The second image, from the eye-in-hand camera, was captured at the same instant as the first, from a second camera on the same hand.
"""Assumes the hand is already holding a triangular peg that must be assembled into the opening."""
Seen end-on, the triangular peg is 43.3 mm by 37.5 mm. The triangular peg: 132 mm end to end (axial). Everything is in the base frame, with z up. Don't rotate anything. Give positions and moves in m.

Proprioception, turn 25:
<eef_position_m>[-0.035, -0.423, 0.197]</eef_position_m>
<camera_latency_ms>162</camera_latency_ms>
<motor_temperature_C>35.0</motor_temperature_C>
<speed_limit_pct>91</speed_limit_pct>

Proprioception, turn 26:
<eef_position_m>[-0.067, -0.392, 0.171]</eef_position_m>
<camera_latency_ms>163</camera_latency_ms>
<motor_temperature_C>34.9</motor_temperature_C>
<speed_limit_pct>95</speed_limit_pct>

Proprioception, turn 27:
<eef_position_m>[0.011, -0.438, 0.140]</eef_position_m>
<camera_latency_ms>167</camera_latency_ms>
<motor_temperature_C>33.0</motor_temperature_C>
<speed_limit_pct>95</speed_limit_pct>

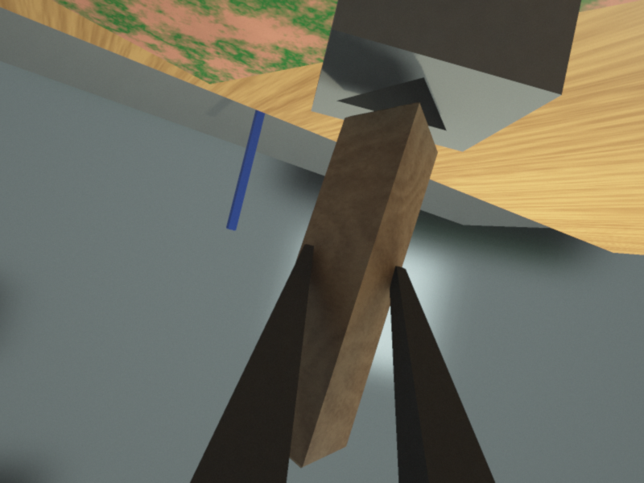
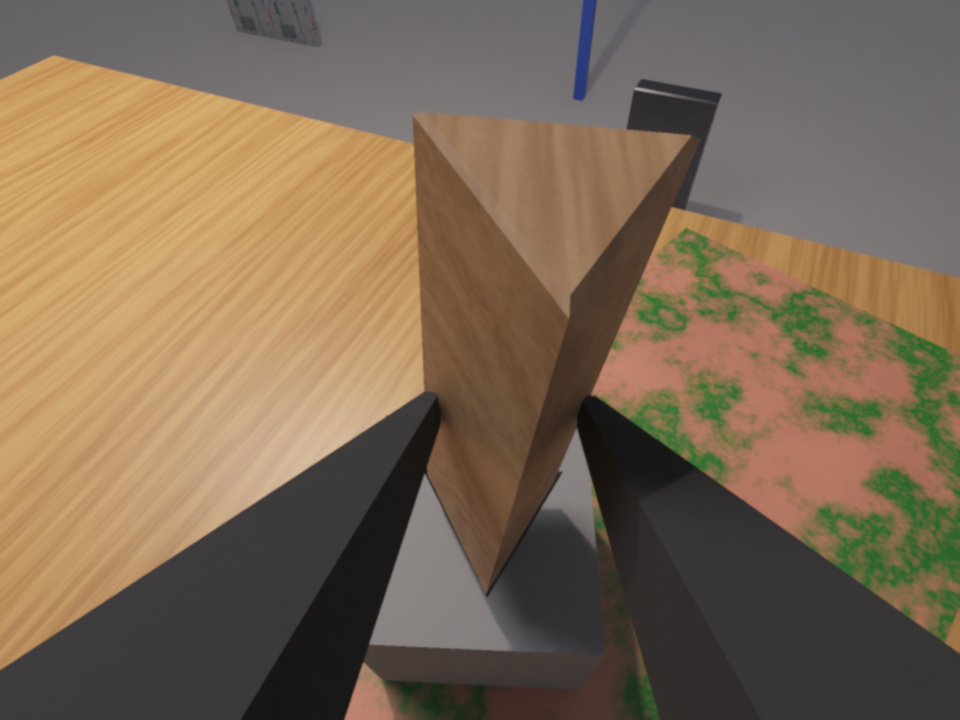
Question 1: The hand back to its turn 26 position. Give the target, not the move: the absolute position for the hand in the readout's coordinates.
[-0.067, -0.392, 0.171]
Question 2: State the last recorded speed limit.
95%
